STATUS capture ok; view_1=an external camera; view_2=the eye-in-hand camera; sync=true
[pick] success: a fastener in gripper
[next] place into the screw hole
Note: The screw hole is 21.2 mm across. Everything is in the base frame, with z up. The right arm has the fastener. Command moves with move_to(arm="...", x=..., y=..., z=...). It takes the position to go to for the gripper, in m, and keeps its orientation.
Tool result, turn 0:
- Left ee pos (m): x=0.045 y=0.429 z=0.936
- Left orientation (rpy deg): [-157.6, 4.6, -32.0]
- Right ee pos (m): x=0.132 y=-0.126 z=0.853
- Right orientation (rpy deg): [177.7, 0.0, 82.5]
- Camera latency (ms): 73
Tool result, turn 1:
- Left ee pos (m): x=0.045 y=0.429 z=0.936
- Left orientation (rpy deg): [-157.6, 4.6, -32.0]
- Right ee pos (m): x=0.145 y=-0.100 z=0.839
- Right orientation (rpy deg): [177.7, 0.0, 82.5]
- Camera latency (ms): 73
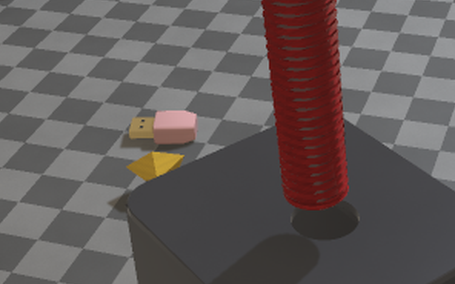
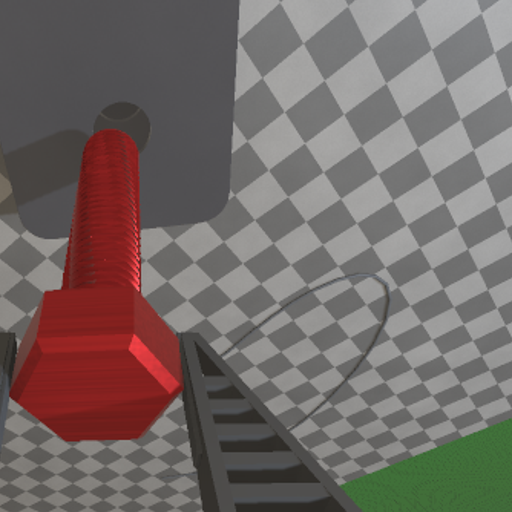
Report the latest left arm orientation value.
[-157.6, 4.6, -32.0]
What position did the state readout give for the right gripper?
x=0.145 y=-0.100 z=0.839
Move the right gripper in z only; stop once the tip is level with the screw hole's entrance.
move_to(arm="right", x=0.145, y=-0.100, z=0.825)
